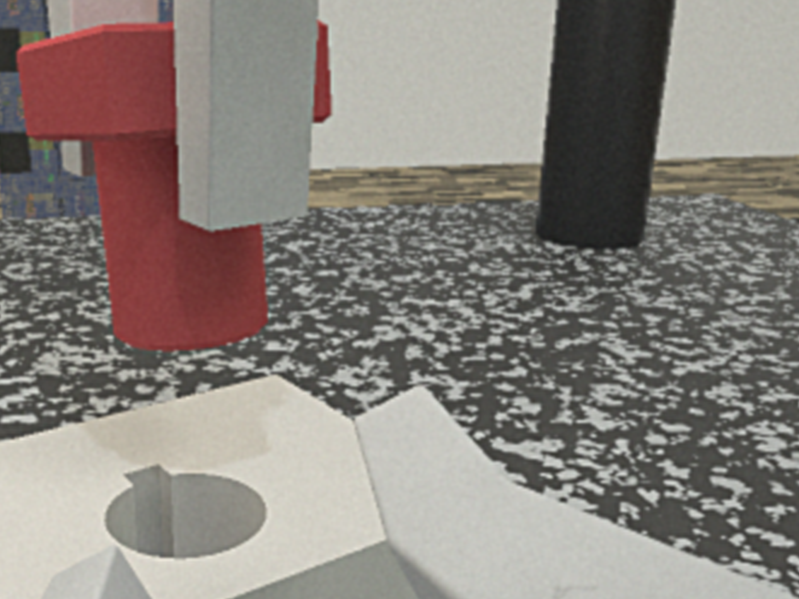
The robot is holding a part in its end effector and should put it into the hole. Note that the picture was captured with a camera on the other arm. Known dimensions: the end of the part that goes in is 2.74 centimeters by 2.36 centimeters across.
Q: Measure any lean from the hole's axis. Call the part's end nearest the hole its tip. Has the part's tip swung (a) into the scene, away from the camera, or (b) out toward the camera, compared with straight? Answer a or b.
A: b
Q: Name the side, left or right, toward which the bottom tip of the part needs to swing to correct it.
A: left
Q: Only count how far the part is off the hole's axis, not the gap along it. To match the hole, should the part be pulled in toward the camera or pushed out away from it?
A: Pulled in
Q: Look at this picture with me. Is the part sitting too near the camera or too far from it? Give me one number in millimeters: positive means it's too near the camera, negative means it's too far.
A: -13.7 mm
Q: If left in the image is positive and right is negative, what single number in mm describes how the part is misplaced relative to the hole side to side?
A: -1.8 mm
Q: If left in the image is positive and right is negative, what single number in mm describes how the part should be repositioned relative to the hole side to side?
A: +1.8 mm
